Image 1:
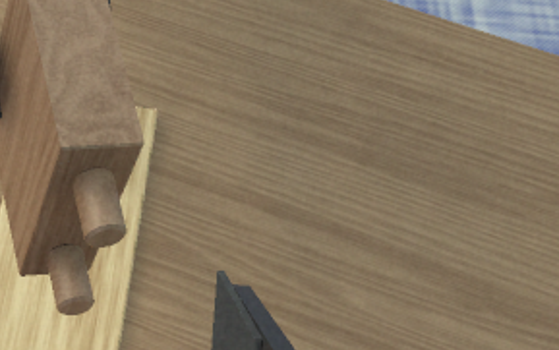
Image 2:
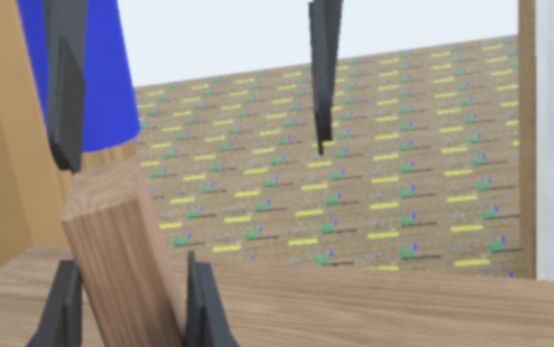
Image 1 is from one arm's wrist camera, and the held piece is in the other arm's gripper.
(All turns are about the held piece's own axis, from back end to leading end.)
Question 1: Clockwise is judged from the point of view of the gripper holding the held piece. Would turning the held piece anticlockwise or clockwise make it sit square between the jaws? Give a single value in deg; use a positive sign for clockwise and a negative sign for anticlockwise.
18
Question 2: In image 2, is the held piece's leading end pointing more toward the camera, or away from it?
away
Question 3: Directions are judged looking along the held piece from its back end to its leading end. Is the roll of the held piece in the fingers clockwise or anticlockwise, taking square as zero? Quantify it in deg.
anticlockwise, 18°
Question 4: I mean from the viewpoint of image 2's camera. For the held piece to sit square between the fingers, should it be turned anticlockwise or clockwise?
clockwise
